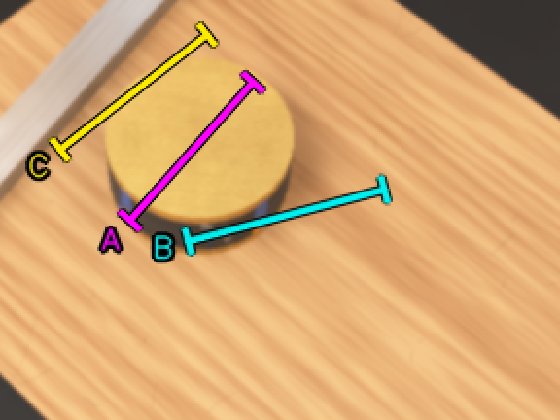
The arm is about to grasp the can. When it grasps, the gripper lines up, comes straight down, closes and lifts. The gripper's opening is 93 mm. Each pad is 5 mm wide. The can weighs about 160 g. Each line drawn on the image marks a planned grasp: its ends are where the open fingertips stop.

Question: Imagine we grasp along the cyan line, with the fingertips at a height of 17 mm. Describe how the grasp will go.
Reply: A finger hits the can on the way in.
